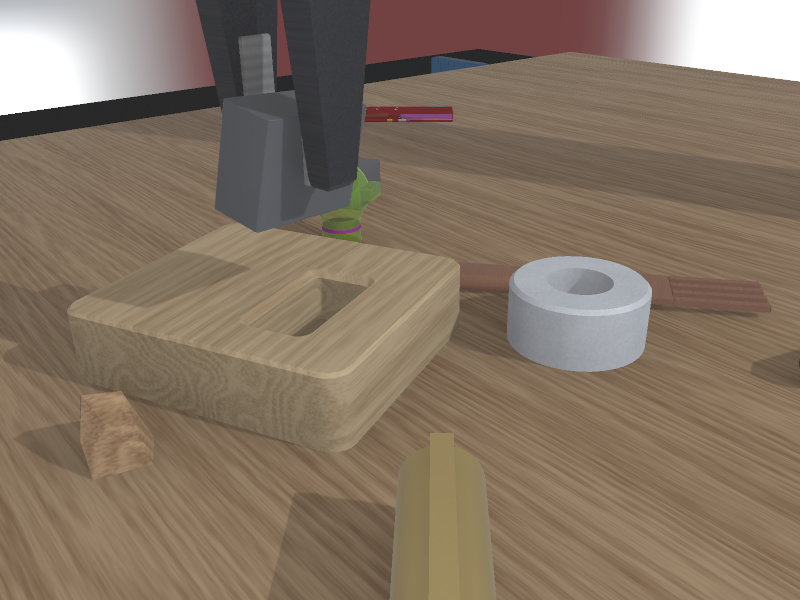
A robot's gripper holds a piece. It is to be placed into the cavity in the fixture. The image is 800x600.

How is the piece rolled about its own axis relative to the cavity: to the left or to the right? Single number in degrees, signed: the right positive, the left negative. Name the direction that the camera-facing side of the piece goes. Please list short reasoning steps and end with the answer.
Across its leading end, its midline runs from (263, 195) to (307, 218)
Matched to the cavity, that would run from (259, 197) to (311, 217)
So it's rolled about 12° to the left
Final answer: -12

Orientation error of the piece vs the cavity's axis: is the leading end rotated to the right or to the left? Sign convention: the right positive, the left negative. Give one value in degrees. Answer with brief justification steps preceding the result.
Leading end at (284, 207)
20 mm back along its center line: (295, 128)
If it were straight, that would be at (278, 125)
The difference has a component of 16.6 px to the right
At about 4.33 px/mm, that's 16.6 / 4.33 = 3.8 mm
Its back end leans asin(3.8 / 20) = 11° that way, so its leading end points to the left
Final answer: -11

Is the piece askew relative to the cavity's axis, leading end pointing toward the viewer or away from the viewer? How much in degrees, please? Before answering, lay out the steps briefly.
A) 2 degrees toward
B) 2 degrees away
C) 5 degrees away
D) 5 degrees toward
If it were straight, the piece would be seen about 72° from end-on
It's seen about 67° from end-on
Its back end leans 72 - 67 = 5° toward the viewer, so its leading end points away from the viewer
Final answer: C

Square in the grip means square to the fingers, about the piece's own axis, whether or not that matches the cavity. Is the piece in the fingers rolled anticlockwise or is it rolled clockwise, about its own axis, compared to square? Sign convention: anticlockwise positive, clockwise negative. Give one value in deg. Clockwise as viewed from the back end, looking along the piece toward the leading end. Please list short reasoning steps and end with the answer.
Across its leading end, its midline runs from (263, 195) to (307, 218)
Square in the fingers, that would run from (266, 195) to (304, 219)
So it's rolled about 6° anticlockwise
Final answer: 6
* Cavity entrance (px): (310, 299)
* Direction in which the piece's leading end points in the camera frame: [-0.19, 0.86, 0.48]
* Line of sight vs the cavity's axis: 65 degrees
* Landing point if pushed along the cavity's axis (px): (292, 301)
